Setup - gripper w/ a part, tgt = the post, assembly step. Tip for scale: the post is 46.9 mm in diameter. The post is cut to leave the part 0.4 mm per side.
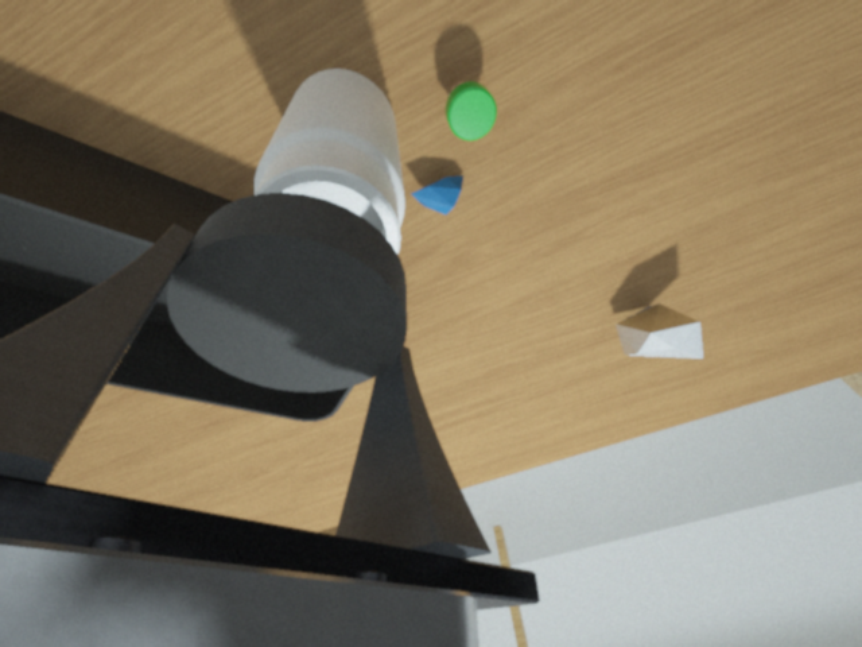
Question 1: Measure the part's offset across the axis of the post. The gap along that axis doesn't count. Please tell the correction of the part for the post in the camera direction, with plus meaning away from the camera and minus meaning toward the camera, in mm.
+4 mm
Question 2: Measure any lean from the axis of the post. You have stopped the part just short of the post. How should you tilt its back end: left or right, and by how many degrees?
Right, 2°
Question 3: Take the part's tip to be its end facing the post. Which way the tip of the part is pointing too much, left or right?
It points too much to the right.
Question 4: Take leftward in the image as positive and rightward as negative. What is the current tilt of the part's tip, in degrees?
-2°
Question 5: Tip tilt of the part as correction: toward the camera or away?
As correction, the tip should be tilted 4° away from the camera.
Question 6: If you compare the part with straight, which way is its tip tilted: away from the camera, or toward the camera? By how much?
Toward the camera, 4 degrees
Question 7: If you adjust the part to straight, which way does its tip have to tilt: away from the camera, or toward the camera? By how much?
Away from the camera, 4 degrees
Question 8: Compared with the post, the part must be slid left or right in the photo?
Right
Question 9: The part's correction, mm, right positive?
3 mm
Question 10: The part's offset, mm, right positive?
-3 mm
